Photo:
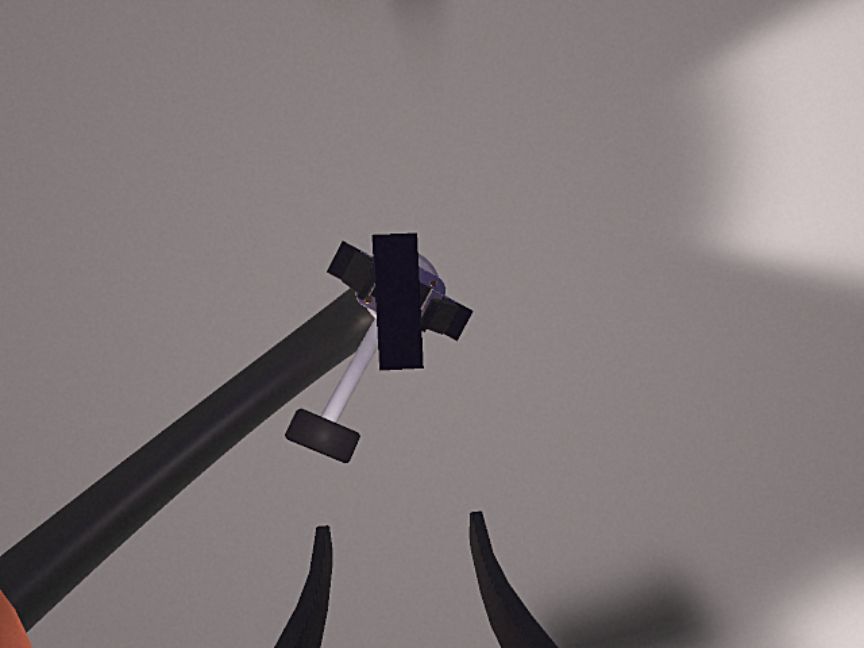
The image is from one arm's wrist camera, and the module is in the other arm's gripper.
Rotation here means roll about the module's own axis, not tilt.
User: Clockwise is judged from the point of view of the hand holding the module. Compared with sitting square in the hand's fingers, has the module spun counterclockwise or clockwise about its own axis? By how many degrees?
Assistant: Clockwise, 31°

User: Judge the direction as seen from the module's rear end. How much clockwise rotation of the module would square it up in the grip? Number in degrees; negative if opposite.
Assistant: -31
